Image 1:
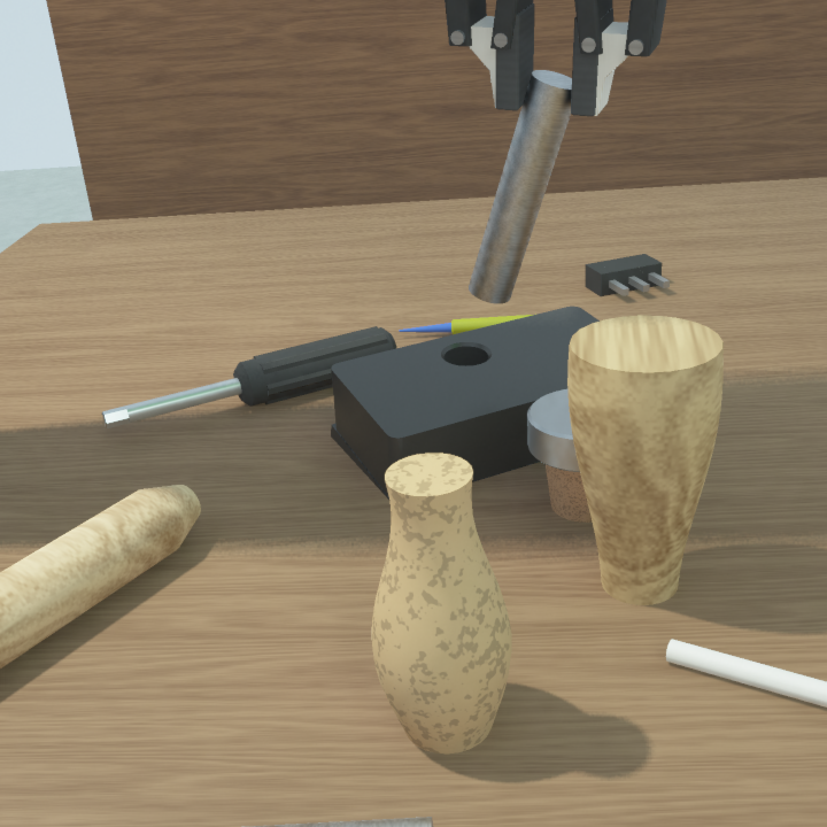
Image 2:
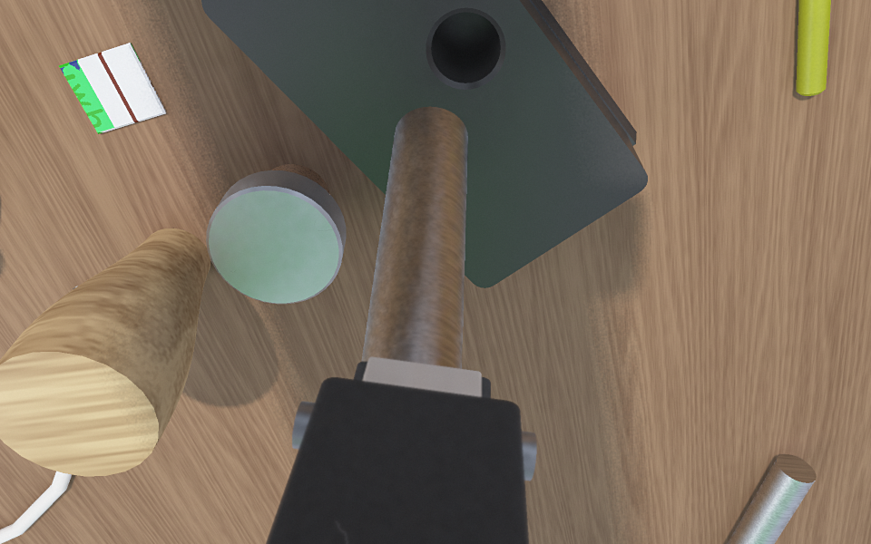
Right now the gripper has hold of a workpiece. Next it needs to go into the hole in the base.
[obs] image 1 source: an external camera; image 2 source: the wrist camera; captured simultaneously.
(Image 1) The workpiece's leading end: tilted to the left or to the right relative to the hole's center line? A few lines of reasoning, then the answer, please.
Leading end at (489, 292)
50 mm back along its center line: (527, 171)
If it were straight, that would be at (490, 164)
The difference has a component of 36.5 px to the right
At about 2.82 px/mm, that's 36.5 / 2.82 = 12.9 mm
Its rear end leans asin(12.9 / 50) = 15° that way, so its leading end points to the left
=> Left
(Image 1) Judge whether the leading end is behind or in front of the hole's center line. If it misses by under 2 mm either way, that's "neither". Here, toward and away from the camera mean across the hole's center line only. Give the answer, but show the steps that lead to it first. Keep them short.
Image 1: leading end at (489, 292), hole at (466, 353)
Image 2: leading end at (431, 137), hole at (465, 50)
Let g be the gap along the axis, d the offset away from image 1's camera, and s the offset to the right in image 1
s ≈ 9.0 mm
In image 1 it looks 23.4 mm out along the axis: 0.88 g + 0.47 d - 0.01 s = 23.4
In image 2 it looks -7.0 mm across the axis (right is positive): 0.97 d + 0.23 s = -7.0
Solving: g = 31.7 mm, d = -9.4 mm
=> In front
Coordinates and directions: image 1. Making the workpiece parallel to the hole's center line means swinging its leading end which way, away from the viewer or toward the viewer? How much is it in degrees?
4 degrees toward
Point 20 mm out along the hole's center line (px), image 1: (466, 309)
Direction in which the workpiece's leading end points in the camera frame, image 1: [-0.23, 0.79, 0.57]
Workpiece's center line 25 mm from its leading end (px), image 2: (424, 215)
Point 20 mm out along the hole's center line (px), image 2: (464, 74)
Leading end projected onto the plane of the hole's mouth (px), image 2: (437, 91)
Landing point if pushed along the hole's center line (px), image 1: (488, 364)
